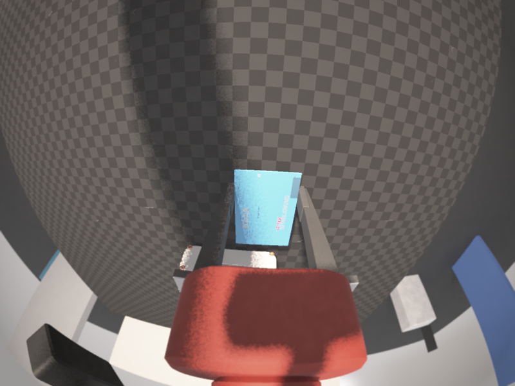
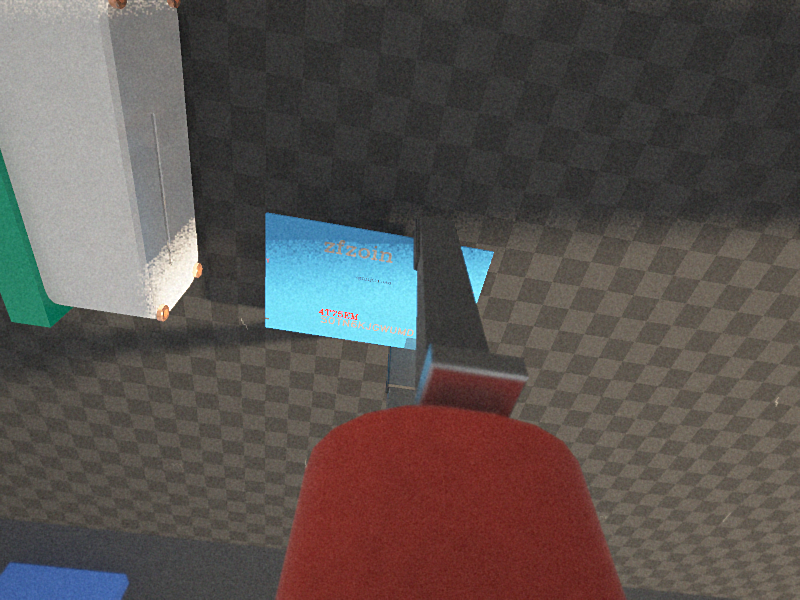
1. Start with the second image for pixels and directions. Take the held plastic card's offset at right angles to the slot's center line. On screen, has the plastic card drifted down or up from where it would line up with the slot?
Down
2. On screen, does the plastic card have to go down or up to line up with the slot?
Up
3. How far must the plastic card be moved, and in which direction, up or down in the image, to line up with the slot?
22.2 mm up
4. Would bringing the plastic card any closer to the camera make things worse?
No
